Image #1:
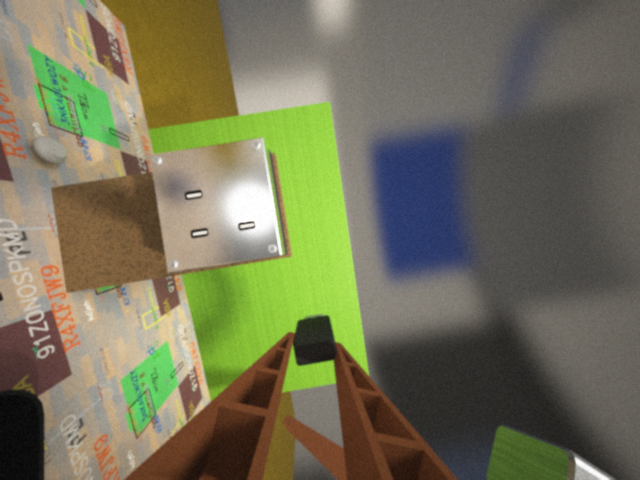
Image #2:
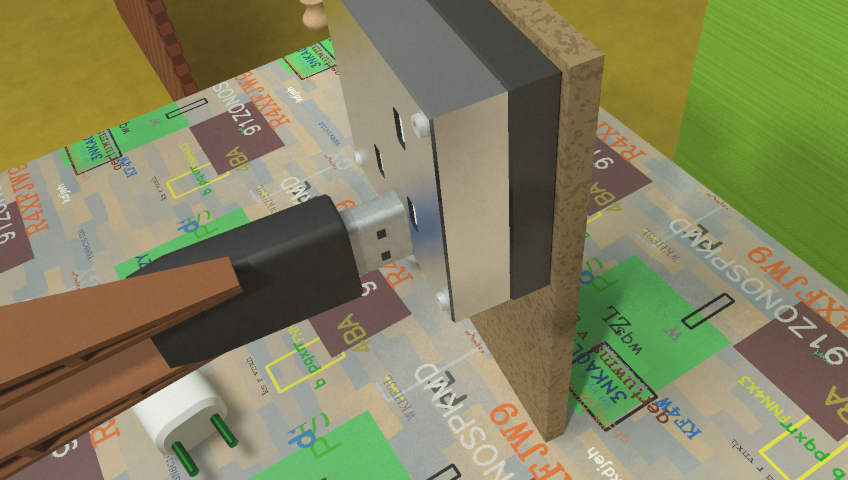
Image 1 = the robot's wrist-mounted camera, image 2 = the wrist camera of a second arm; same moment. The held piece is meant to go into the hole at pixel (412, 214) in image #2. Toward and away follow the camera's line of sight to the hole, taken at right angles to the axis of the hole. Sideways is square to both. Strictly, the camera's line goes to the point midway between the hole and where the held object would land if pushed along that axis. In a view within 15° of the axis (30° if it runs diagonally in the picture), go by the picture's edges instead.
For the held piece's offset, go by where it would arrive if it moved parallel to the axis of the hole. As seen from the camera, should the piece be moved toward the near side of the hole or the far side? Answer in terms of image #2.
far
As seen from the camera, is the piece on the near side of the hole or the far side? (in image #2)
near
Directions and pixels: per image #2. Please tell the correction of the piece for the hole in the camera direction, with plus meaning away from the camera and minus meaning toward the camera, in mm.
+96.5 mm
